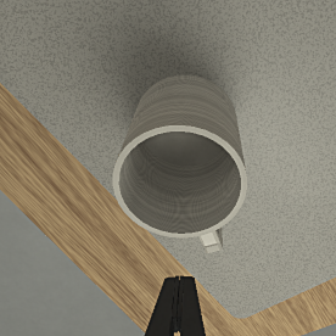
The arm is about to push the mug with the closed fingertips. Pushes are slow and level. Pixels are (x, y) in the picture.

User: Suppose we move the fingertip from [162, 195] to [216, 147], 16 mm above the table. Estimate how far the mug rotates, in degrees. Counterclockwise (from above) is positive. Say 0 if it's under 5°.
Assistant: 40
